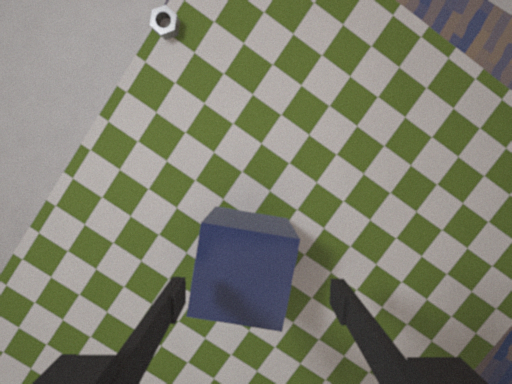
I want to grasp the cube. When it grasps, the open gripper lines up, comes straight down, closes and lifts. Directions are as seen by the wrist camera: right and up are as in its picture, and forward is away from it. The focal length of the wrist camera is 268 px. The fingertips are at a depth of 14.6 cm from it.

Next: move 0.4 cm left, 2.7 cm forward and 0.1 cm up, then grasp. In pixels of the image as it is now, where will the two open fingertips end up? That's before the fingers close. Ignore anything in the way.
(191, 272) and (312, 273)

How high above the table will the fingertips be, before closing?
6.8 cm

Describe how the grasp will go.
The fingers miss it, and close on air.

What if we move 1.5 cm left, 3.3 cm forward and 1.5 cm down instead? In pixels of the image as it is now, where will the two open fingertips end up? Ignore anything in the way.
(176, 293) and (293, 295)

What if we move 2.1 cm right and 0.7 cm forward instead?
(226, 285) and (363, 286)

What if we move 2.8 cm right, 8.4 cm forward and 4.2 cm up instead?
(244, 205) and (335, 206)

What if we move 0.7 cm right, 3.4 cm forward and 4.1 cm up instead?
(209, 210) and (326, 211)

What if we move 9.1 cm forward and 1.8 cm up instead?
(213, 231) and (301, 232)

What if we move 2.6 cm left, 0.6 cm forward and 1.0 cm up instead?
(143, 267) and (280, 268)

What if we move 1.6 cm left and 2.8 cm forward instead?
(172, 274) and (292, 275)
